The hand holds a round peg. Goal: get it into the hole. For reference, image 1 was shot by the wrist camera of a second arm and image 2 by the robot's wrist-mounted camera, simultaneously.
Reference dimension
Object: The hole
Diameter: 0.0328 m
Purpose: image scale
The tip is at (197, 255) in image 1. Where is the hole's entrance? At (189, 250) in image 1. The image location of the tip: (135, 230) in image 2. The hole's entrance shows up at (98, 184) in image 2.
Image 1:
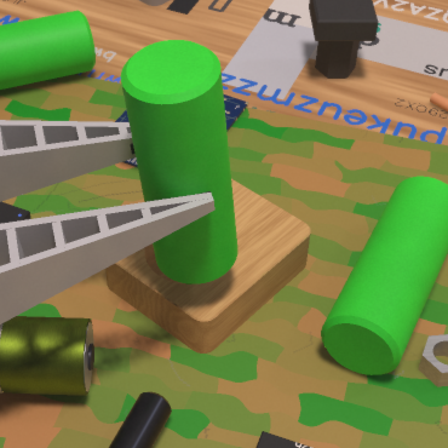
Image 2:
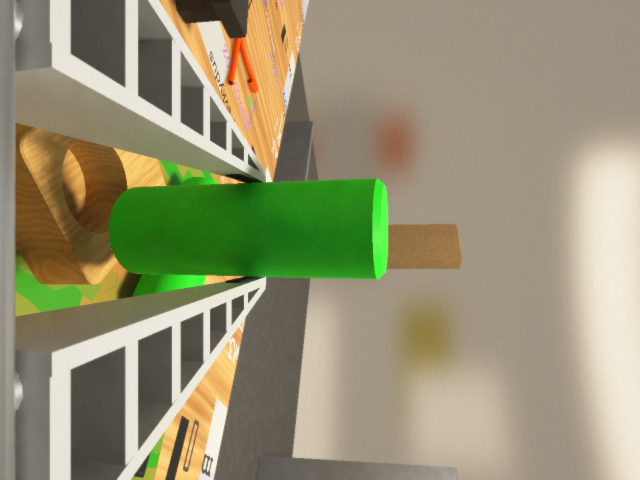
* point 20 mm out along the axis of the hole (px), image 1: (189, 211)
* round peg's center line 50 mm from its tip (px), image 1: (181, 148)
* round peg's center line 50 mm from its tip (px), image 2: (279, 229)
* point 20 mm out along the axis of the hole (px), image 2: (154, 183)
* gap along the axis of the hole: 13.8 mm
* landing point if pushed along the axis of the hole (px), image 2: (97, 231)
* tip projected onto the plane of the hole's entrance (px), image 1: (196, 282)
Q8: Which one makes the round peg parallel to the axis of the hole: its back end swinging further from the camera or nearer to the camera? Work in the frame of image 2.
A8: further
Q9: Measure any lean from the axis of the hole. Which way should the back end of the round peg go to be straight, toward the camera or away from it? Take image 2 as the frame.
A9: Away from the camera, by 6°.
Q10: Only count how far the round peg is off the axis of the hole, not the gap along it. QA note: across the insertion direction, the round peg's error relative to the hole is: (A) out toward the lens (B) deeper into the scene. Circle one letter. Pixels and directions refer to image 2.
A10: A
